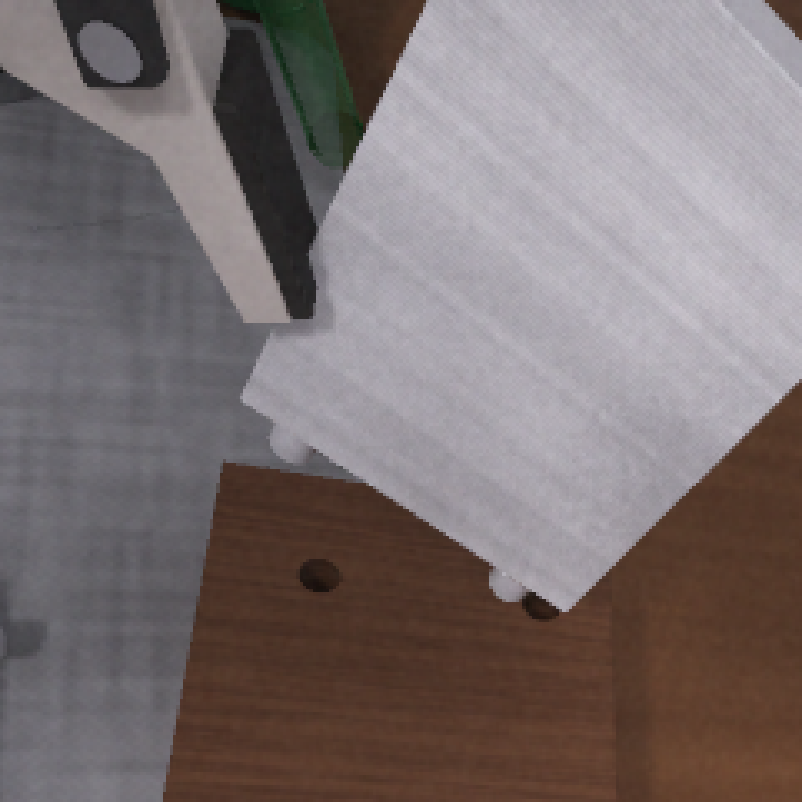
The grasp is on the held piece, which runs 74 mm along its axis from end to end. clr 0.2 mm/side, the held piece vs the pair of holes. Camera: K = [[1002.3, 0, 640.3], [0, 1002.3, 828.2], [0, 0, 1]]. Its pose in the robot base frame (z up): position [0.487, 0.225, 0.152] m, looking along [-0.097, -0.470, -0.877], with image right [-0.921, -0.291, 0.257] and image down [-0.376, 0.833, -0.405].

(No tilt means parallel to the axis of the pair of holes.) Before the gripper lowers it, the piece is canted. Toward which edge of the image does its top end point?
Right
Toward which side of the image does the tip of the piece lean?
Left
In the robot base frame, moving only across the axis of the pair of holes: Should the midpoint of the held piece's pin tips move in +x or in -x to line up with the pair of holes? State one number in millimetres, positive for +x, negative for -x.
-5.0
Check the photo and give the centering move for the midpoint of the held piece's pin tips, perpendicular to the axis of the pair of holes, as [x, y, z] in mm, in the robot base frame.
[-5.0, -2.4, 0.0]
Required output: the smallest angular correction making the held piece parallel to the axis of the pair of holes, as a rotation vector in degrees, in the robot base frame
[-11, 20, 0]
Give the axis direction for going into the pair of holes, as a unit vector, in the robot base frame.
[0.00, 0.00, -1.00]
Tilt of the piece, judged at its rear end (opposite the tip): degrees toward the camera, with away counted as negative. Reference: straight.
-4°
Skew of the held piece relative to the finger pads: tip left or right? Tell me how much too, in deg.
37 deg left
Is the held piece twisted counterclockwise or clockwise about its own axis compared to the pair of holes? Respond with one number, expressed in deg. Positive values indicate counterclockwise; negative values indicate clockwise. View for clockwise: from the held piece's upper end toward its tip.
-14
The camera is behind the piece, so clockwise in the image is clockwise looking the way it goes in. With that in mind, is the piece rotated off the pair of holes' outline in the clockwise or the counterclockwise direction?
It's rotated off in the clockwise direction.
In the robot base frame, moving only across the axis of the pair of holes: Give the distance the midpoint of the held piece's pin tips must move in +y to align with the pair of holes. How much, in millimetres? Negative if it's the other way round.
-2.4
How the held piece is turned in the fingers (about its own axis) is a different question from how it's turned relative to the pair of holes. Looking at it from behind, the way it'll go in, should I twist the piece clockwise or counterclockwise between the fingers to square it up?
counterclockwise
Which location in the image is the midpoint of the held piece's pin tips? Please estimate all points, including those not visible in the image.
[401, 522]
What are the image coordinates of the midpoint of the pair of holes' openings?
[433, 590]
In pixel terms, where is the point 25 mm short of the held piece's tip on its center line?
[490, 399]
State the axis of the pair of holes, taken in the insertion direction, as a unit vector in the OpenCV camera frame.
[-0.26, 0.40, 0.88]
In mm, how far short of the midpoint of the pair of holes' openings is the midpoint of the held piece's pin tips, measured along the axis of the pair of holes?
15.3 mm
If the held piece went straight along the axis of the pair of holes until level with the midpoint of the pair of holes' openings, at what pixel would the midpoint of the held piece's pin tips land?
[397, 588]
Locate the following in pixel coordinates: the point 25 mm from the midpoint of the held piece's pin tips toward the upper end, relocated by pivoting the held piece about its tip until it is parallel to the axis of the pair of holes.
[412, 381]
